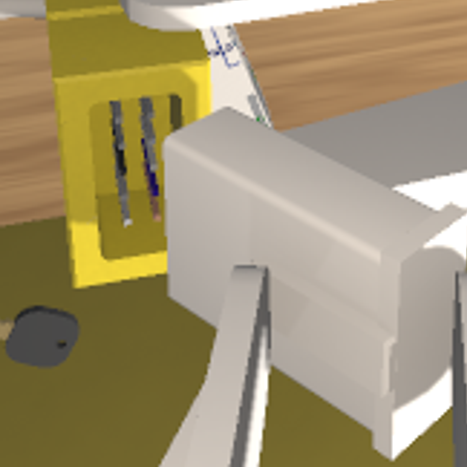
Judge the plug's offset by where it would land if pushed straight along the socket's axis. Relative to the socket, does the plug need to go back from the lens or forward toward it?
Forward toward the lens, 1.1 mm.
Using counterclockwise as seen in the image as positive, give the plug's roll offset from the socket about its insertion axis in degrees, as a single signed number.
-1.6
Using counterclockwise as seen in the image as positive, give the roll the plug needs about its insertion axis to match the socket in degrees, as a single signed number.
1.6
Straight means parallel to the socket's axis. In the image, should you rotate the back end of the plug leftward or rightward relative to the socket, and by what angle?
Leftward, 33.2°
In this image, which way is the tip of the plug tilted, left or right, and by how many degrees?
Left, 33.2 degrees
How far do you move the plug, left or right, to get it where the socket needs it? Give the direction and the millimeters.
4.8 mm left
